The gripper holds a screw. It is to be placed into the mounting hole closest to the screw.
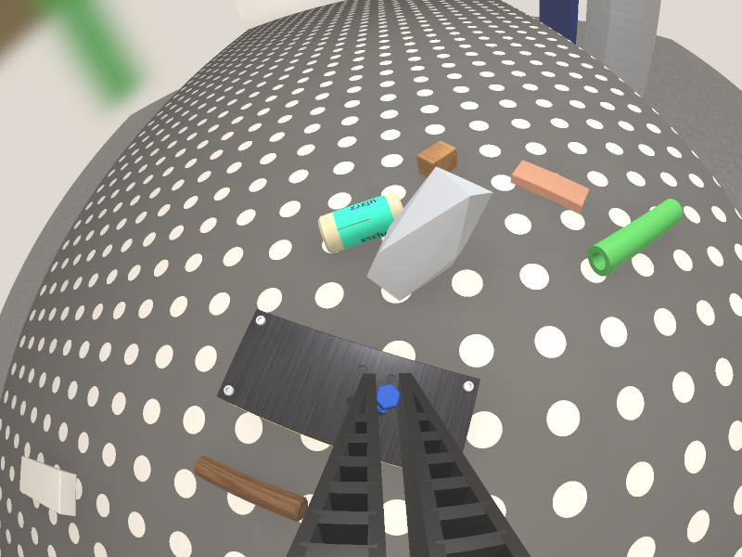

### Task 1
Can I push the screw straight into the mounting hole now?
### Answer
Yes. It's lined up and straight, so push it straight in.
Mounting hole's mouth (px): x=381, y=410
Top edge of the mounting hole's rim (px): x=381, y=404
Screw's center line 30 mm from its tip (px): x=387, y=396
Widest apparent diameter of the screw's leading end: 11 px
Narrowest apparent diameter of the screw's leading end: 11 px
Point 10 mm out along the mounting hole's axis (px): x=382, y=407
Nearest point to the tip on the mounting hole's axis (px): x=382, y=407
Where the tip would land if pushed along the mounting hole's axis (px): x=381, y=410
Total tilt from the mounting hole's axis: 0.3 deg
